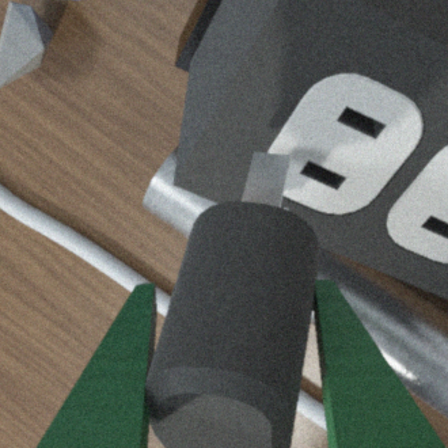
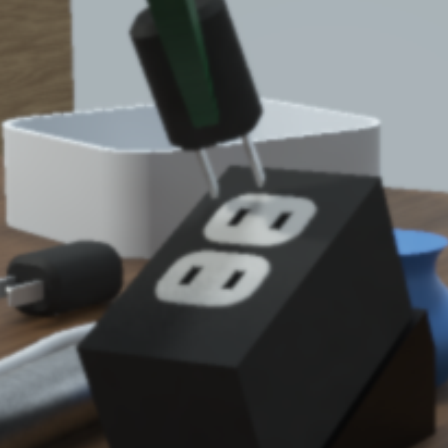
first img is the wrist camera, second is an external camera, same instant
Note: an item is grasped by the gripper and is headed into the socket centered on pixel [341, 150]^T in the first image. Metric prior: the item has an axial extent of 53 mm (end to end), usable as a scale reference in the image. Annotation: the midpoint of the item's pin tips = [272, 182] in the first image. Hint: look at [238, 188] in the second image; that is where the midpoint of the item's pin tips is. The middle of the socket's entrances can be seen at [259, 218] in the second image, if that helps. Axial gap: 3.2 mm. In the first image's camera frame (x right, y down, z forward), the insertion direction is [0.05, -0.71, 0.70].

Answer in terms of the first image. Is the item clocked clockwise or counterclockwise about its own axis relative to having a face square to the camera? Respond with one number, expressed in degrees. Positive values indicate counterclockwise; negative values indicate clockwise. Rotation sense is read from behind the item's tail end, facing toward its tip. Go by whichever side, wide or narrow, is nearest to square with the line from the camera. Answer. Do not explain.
9
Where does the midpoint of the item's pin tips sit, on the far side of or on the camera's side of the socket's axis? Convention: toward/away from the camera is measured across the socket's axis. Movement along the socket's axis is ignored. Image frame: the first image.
far side
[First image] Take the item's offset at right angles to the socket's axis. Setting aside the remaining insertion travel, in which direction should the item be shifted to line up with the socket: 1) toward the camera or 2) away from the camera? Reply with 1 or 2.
1
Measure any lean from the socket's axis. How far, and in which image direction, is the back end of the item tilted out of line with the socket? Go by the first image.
9° to the left
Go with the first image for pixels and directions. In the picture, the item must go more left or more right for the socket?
More right
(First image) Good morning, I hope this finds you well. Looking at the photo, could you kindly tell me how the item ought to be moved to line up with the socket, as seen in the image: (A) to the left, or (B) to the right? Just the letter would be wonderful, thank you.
B
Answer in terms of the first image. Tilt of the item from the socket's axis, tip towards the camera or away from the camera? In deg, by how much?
towards, 5°
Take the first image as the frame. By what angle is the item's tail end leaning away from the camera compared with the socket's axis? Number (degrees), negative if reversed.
5
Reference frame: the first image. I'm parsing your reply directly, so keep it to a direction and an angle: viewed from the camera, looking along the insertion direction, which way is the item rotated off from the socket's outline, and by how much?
counterclockwise 28°
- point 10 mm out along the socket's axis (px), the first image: [344, 184]
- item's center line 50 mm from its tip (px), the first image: [218, 419]
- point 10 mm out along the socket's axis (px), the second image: [250, 187]
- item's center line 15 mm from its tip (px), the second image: [220, 137]
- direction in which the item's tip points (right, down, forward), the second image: [0.30, 0.87, 0.39]
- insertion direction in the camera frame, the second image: [0.21, 0.82, 0.53]
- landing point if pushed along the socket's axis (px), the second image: [241, 198]
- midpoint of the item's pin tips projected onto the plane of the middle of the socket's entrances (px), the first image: [272, 171]
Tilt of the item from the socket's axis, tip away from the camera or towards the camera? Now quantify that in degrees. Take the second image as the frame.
towards, 9°
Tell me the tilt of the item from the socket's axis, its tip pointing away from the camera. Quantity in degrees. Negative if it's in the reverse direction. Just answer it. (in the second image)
-9
